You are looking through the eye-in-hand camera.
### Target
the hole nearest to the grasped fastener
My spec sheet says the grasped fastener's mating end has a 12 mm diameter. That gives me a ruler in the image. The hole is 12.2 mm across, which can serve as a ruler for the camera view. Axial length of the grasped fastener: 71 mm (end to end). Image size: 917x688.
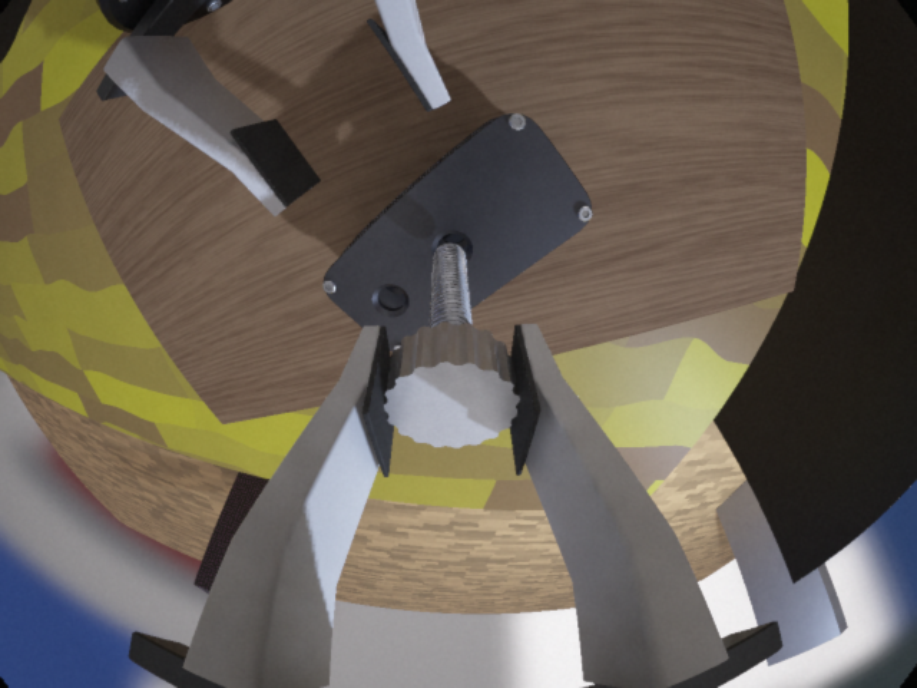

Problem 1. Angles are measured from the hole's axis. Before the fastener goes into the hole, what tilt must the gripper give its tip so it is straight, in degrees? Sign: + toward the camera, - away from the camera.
-6°
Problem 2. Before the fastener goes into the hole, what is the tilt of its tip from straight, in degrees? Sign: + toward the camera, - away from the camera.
+6°
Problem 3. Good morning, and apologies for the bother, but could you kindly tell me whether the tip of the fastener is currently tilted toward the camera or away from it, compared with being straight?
Toward
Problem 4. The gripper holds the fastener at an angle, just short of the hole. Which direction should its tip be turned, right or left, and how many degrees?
Right, 2 degrees
